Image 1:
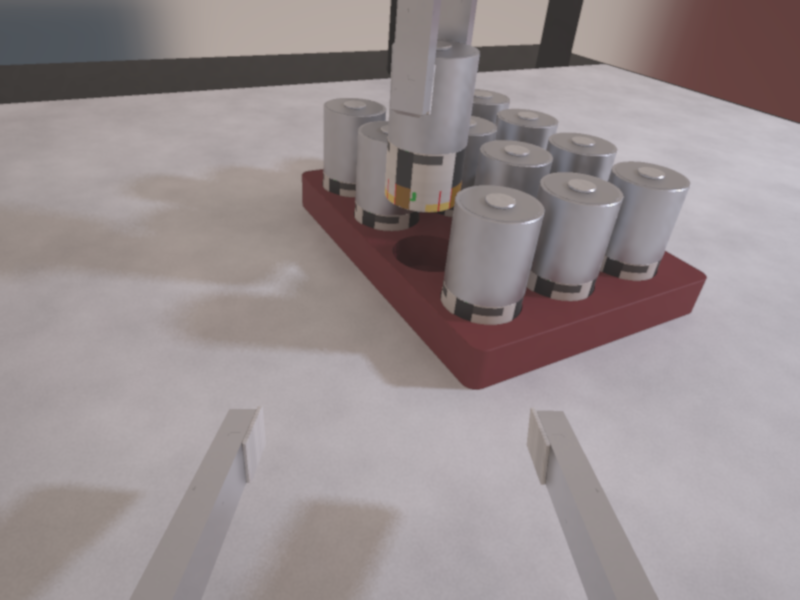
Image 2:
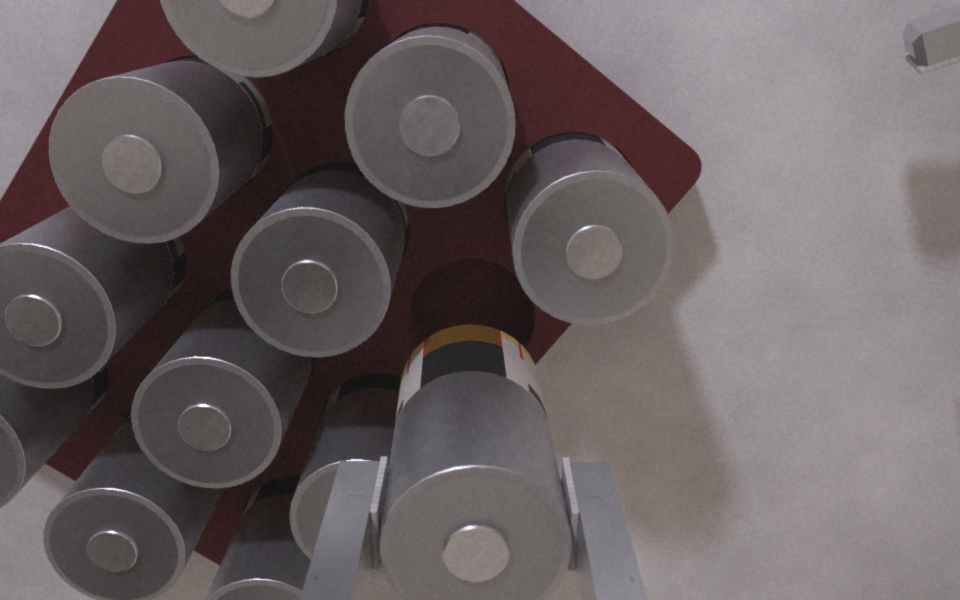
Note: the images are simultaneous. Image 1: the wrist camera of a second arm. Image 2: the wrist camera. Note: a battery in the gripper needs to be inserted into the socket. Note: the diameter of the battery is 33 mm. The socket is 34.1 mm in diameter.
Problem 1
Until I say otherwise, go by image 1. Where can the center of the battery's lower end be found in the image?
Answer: (421, 195)
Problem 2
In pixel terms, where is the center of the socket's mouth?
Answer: (428, 252)
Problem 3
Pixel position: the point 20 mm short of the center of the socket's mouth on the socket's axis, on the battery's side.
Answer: (433, 213)
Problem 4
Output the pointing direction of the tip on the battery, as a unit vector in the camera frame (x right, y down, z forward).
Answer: [-0.07, 0.81, 0.59]
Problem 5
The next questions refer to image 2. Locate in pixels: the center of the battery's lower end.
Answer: (470, 387)
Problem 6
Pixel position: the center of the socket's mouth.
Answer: (471, 319)
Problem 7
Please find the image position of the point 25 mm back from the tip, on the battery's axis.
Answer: (472, 441)
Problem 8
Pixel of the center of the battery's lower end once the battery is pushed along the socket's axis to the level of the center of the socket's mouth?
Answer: (471, 341)
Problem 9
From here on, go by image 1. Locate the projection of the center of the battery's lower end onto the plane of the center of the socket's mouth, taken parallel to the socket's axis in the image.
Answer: (416, 249)
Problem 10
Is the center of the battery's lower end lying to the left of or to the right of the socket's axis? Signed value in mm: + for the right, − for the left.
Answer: -6.1
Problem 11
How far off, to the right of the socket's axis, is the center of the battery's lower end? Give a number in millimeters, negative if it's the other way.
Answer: -6.1
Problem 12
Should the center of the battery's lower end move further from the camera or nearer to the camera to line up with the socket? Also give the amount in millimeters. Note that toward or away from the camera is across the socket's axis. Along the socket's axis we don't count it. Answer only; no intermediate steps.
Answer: Nearer, 2.1 mm
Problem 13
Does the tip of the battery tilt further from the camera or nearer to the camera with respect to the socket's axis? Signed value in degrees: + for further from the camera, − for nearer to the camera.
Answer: 1
